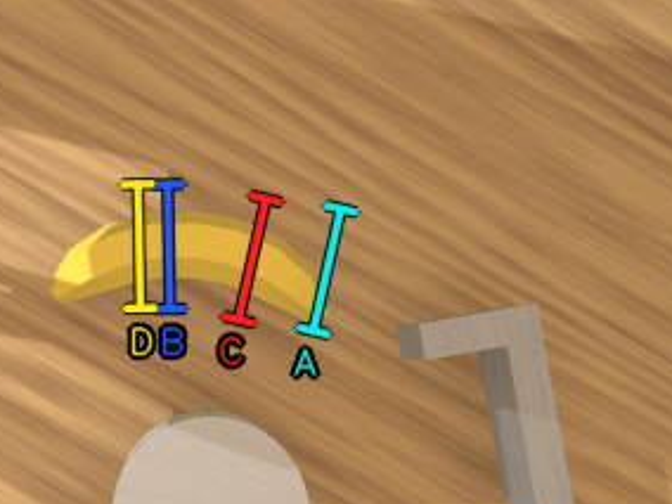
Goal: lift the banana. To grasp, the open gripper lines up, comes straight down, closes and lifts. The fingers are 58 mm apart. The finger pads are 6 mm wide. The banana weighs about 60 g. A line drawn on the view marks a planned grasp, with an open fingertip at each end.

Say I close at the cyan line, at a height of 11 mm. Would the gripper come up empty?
Yes
